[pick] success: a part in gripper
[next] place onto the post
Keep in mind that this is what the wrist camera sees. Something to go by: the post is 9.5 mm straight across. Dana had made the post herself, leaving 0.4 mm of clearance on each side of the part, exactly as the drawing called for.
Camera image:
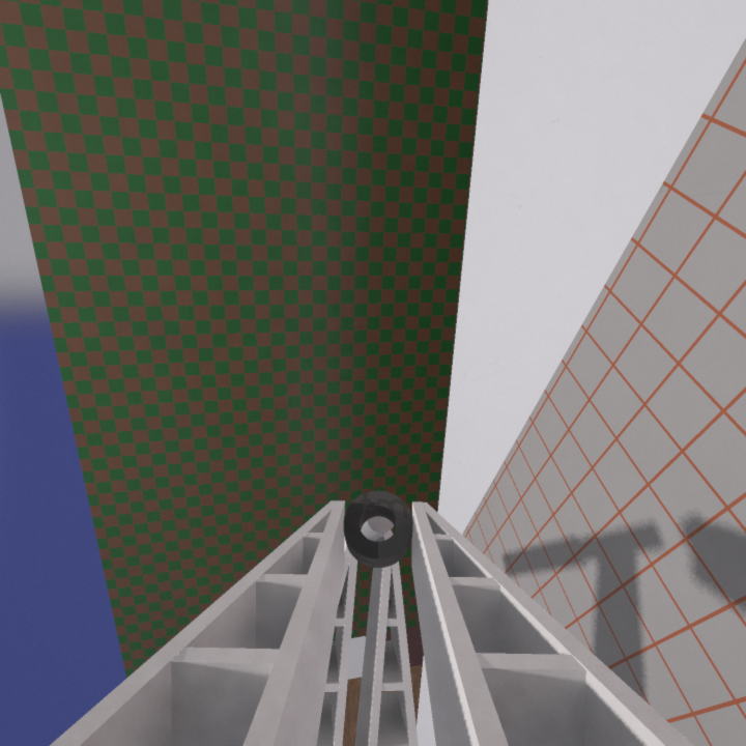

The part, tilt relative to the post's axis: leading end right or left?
Right
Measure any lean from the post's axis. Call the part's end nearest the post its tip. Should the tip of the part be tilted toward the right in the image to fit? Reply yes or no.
no
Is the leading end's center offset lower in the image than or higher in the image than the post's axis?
Lower
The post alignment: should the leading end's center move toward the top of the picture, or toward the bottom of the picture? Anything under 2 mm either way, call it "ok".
Up
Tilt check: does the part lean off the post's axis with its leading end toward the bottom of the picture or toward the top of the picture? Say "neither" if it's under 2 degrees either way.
Down
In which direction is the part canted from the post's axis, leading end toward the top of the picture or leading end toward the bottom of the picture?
Down
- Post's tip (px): [381, 517]
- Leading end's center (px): [378, 533]
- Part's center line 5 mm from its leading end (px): [378, 526]
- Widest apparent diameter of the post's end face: 31 px
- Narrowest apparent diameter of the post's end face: 28 px
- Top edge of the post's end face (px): [380, 502]
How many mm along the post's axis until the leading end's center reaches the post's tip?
Hard to tell from nearly end-on: roughly 11 to 27 mm. A side view would settle it.
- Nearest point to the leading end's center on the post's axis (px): [390, 508]
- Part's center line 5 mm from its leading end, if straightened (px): [381, 530]
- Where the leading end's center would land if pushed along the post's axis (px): [370, 540]
